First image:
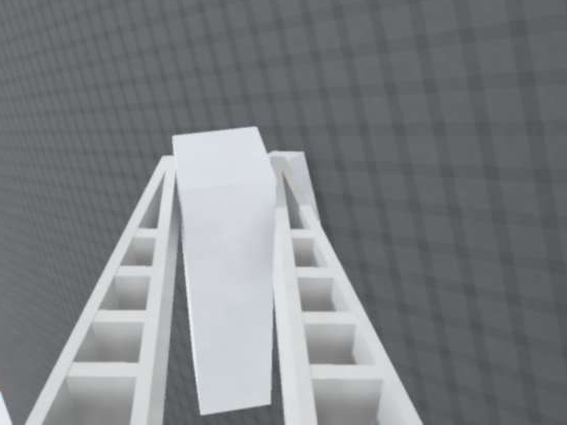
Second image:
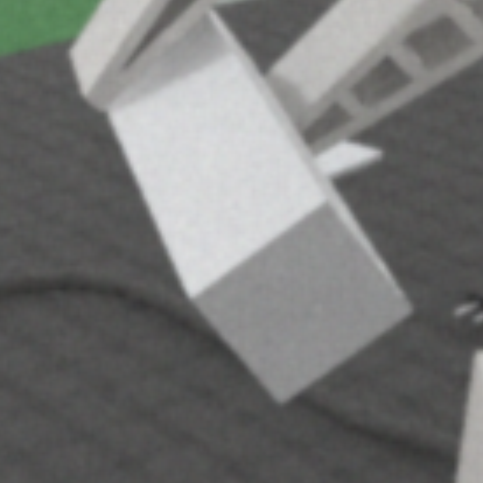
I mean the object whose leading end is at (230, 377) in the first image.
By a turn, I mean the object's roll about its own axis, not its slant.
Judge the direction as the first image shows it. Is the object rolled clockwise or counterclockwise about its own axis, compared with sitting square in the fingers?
counterclockwise

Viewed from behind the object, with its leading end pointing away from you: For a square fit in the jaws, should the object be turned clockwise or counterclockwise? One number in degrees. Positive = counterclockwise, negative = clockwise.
-9.0

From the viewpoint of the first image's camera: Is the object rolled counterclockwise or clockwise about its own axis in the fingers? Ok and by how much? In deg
9.0° counterclockwise

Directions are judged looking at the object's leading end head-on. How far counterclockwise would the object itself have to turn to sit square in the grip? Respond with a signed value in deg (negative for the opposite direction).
9.0
